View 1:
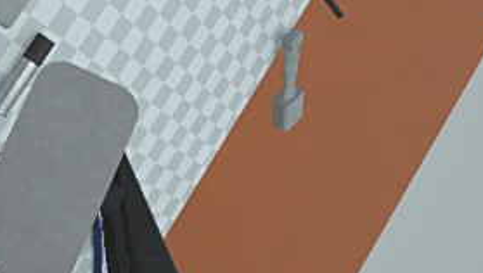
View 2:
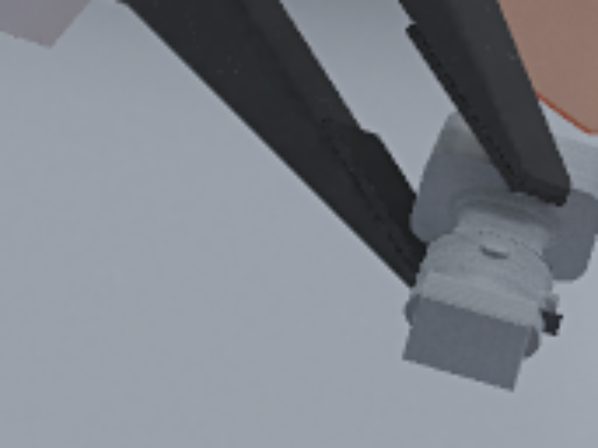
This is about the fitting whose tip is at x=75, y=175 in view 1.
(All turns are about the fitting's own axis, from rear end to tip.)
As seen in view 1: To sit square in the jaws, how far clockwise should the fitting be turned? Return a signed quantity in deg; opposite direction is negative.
-25.9
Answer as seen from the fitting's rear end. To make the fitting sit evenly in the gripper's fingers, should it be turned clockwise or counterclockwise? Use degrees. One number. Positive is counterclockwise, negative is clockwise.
25.9
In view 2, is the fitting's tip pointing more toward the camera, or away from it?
toward
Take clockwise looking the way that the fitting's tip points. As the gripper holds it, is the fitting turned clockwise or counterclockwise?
clockwise
